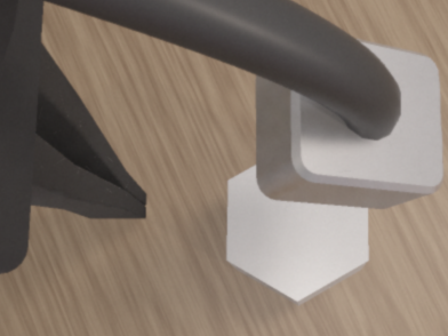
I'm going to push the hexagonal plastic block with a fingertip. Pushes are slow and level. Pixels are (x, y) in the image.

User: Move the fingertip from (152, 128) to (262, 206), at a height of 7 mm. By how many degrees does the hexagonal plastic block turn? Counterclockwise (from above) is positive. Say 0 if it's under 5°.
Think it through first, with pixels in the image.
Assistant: In the image, it goes mostly right.
The center of mass is at (298, 227). Projected to the push's height, it's at (298, 232).
The push's line passes through the center of mass.
Pushing right, through the center of mass, slides it with almost no turn.
Answer: 0
